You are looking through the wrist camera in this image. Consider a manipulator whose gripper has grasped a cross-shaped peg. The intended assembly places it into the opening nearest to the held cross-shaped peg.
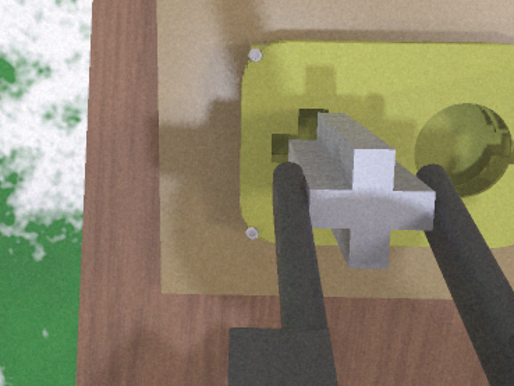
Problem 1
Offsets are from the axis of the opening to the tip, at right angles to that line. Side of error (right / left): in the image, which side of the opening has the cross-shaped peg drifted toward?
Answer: Right
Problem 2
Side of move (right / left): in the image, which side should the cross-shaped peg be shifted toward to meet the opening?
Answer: Left
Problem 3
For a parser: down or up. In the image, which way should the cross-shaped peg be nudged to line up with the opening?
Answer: down
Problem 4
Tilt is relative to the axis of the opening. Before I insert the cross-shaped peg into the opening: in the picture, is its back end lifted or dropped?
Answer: Lifted
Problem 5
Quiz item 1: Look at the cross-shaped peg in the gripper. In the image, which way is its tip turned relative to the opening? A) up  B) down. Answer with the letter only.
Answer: B
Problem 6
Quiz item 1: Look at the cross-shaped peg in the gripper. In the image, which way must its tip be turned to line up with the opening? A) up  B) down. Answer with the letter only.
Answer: A
